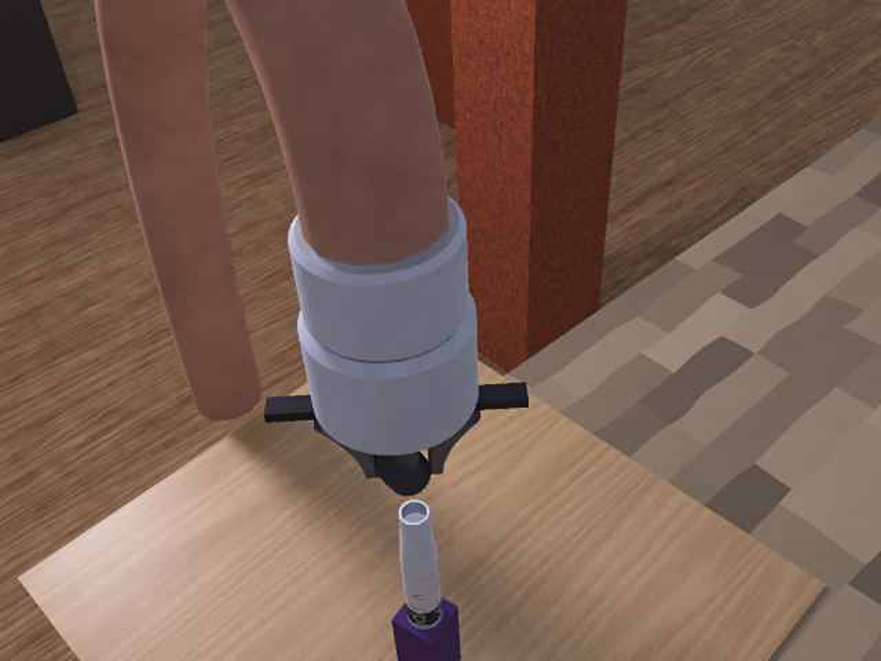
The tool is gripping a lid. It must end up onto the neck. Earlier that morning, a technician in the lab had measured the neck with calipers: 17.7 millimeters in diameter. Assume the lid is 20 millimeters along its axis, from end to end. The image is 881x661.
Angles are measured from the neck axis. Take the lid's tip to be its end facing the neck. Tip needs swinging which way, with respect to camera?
Toward the camera.

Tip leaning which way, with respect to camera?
Away from the camera.

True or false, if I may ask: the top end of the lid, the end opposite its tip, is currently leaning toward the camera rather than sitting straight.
True

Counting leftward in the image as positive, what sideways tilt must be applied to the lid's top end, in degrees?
-18°

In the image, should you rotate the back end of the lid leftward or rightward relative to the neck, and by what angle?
Rightward, 18°
